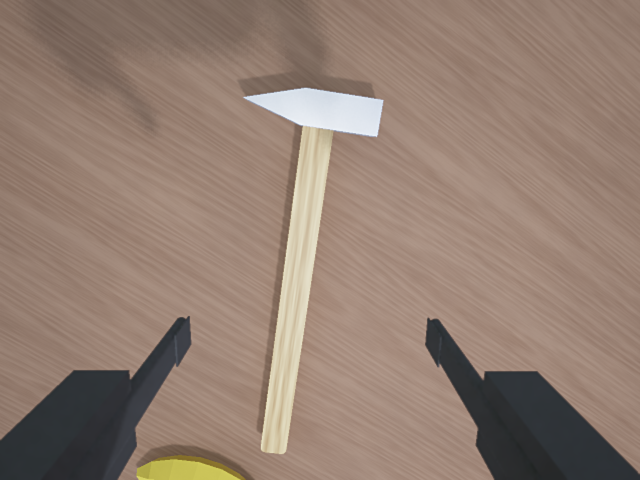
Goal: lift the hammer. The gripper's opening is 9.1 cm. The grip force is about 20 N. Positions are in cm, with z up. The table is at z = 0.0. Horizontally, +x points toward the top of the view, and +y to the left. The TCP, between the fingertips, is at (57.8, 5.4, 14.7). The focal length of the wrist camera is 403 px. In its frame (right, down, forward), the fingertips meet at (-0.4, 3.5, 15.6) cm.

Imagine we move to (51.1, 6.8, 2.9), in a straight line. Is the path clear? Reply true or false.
true

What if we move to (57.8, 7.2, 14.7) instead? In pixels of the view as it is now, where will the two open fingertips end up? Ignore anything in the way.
(144, 330) and (380, 331)

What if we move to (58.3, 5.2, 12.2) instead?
(210, 295) and (415, 296)

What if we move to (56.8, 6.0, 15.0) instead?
(175, 357) and (413, 358)

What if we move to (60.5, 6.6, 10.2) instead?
(189, 235) and (379, 237)

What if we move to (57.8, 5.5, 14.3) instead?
(192, 326) and (422, 327)

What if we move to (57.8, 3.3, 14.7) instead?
(245, 329) and (479, 330)

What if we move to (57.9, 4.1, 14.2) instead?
(226, 321) and (454, 322)

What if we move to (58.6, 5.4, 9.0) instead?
(221, 266) and (396, 267)
